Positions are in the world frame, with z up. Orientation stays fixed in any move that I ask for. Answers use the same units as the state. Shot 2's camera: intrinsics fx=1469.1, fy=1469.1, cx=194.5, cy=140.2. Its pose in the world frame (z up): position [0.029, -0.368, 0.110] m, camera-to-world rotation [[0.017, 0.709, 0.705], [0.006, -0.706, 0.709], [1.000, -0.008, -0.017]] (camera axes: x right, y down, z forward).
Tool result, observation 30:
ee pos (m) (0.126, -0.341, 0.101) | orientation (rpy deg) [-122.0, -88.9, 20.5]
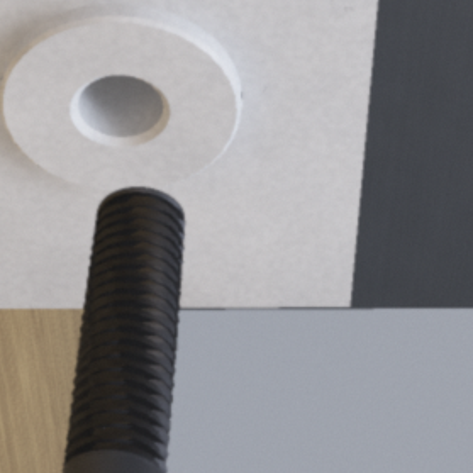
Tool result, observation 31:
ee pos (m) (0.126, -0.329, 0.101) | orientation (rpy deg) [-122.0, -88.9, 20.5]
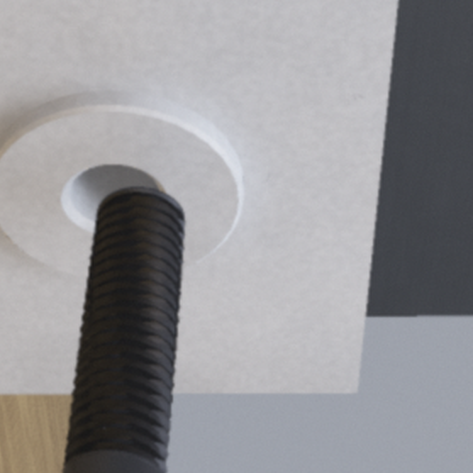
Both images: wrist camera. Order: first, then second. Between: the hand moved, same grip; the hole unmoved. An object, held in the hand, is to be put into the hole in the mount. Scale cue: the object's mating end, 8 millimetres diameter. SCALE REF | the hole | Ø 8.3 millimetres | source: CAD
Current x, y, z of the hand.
(0.126, -0.329, 0.101)
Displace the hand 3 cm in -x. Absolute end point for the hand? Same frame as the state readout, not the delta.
(0.096, -0.329, 0.101)
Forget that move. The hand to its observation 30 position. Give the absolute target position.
(0.126, -0.341, 0.101)
